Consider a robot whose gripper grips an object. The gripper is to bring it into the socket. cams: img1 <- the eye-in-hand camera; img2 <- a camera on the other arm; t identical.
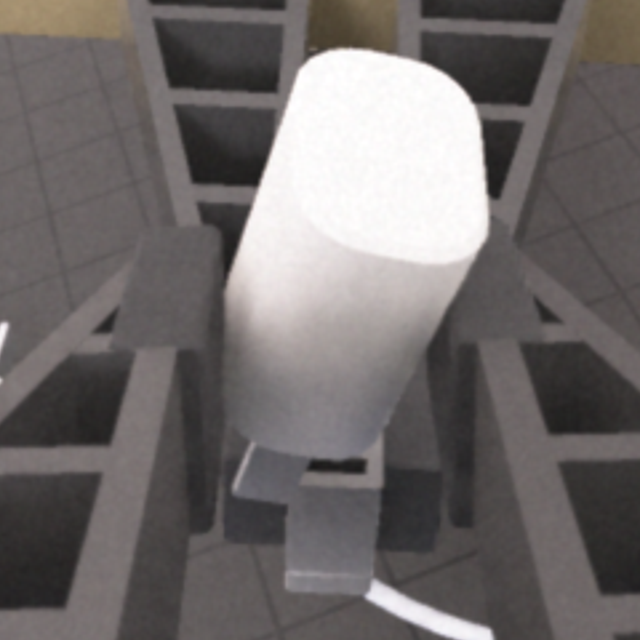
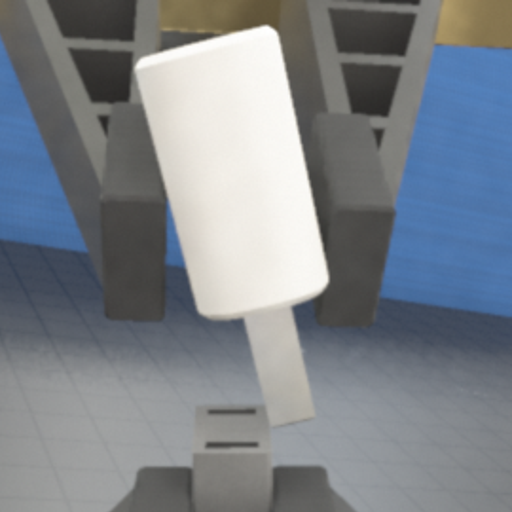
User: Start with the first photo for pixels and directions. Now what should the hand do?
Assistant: Tilt the object's rear end 13° to the left, pivoting on its tip. Shift the object 8 mm to the right and 5 mm further from the camera. Then slide it straight in.
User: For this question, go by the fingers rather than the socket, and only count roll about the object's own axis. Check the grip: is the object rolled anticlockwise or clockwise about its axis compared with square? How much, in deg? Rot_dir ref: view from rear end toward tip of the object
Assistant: clockwise, 2°
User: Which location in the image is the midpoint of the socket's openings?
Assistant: (337, 419)
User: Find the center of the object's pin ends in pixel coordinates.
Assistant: (263, 447)
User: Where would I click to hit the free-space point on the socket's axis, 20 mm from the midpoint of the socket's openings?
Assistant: (344, 305)
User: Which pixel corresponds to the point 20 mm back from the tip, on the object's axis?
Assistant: (308, 341)
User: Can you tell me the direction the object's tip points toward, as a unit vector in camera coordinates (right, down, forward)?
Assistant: [-0.27, 0.67, 0.69]
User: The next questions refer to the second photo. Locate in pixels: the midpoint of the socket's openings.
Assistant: (231, 427)
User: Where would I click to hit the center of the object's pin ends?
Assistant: (289, 408)
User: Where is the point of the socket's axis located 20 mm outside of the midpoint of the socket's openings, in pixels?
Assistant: (230, 285)
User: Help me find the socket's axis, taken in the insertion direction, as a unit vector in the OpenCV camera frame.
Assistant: [0.00, 0.92, 0.38]
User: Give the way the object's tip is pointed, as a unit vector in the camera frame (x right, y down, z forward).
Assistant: [0.23, 0.90, 0.36]
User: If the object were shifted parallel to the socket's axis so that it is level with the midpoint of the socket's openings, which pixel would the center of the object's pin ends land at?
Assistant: (289, 414)
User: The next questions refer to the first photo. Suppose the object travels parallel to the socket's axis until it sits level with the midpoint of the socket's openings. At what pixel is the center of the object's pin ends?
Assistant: (263, 452)
